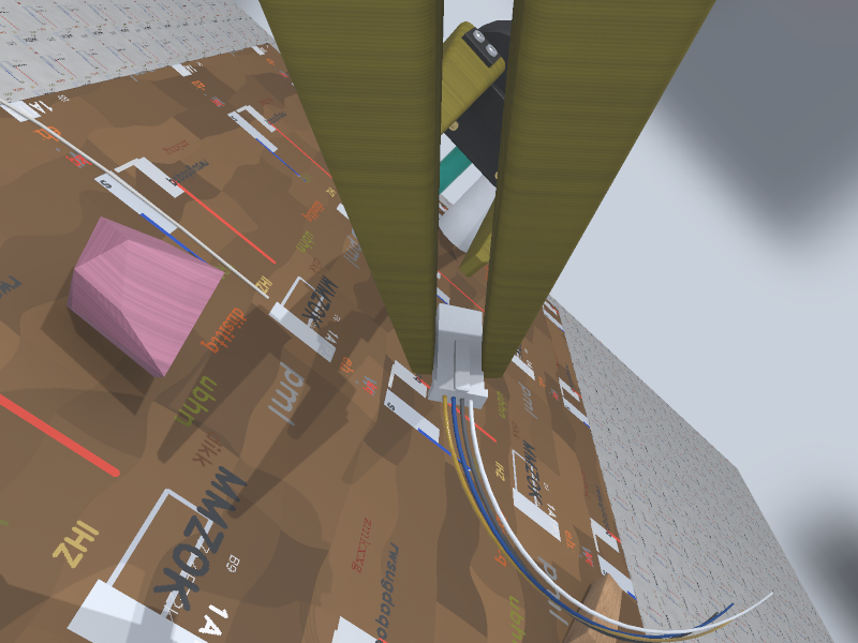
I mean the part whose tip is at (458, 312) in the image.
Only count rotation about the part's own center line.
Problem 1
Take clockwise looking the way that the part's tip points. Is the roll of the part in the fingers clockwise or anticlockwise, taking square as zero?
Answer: Clockwise

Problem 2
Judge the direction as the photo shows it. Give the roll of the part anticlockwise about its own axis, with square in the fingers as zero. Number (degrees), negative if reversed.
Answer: -15

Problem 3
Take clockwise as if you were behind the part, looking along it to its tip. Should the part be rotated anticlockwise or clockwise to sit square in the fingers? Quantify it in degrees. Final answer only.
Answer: Anticlockwise, 15°
